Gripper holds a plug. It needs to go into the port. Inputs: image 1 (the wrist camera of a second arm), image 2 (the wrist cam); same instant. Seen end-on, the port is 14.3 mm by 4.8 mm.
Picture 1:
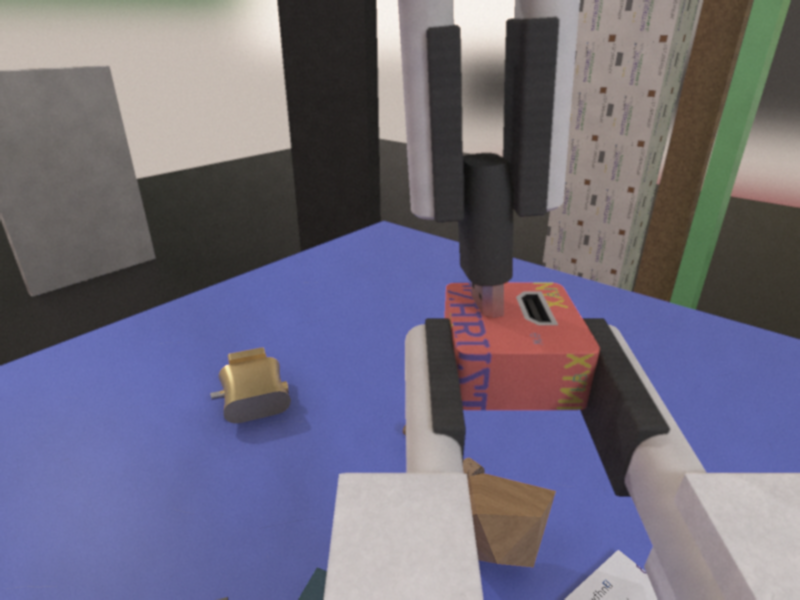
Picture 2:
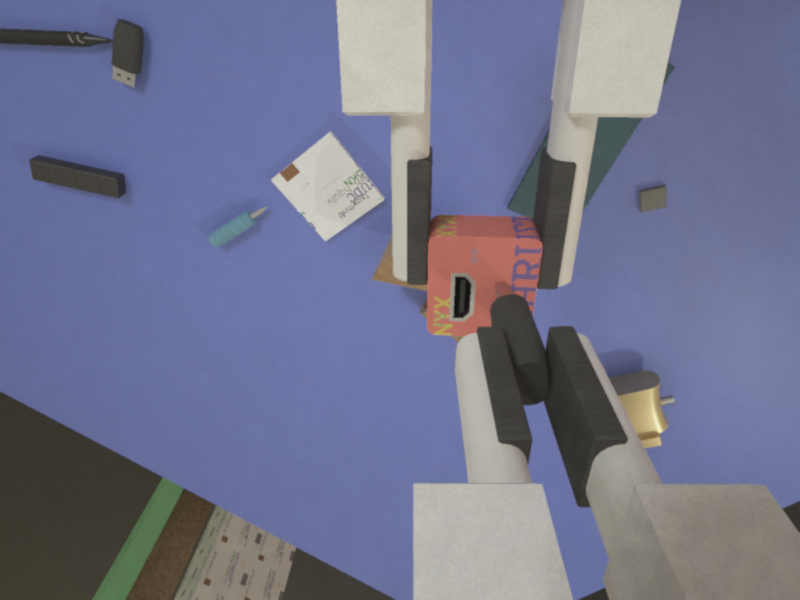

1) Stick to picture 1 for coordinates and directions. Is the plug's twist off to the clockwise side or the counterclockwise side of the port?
counterclockwise
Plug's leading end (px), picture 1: [485, 305]
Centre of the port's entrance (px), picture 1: [534, 307]
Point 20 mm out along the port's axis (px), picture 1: [545, 232]
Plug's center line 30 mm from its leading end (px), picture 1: [484, 186]
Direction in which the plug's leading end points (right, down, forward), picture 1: [0.09, 0.89, 0.45]
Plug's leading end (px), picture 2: [503, 301]
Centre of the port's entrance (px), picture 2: [462, 297]
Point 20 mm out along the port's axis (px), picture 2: [463, 336]
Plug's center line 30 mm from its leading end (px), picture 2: [524, 367]
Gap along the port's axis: 1 mm
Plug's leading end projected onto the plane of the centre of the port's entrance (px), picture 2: [503, 300]
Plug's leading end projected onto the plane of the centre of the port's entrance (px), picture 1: [485, 307]
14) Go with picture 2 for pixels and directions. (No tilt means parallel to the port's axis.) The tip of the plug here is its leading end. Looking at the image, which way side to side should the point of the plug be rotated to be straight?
Right
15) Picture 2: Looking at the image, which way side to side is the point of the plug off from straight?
Left
